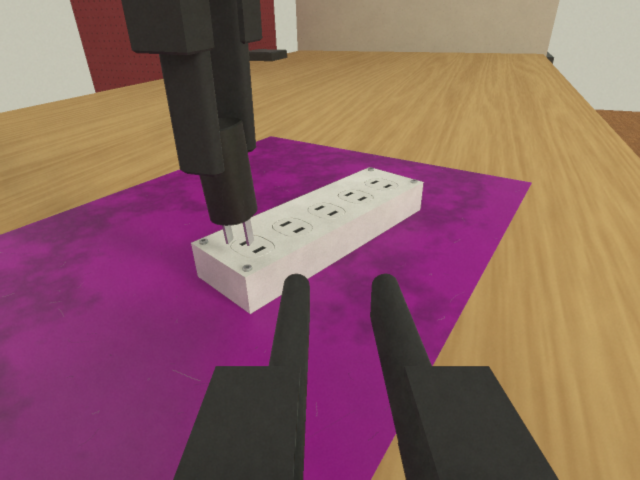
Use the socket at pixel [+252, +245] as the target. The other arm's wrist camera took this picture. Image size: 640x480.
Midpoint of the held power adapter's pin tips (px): (240, 242)
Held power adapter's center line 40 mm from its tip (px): (226, 174)
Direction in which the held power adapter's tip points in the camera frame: [0.08, 0.87, 0.48]
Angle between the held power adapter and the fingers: 5°
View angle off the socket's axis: 60°
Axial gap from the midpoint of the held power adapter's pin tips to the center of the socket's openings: 11.5 mm
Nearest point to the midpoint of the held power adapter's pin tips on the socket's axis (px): (250, 229)
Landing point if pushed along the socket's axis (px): (242, 260)

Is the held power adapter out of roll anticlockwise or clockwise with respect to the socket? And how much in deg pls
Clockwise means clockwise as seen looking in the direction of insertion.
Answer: Anticlockwise, 27°

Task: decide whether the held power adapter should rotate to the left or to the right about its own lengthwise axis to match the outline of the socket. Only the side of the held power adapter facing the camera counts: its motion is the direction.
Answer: Left

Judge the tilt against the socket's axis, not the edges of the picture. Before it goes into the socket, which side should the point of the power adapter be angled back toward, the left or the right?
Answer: It should be angled back toward the left.

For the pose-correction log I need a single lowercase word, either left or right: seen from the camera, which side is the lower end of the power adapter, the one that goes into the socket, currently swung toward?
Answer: right

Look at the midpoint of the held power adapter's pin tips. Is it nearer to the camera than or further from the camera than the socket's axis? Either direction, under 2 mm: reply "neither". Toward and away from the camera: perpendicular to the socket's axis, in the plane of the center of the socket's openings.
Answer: Nearer

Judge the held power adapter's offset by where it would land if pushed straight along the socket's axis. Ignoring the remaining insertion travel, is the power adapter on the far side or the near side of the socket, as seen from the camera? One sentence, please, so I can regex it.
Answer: It is on the near side.
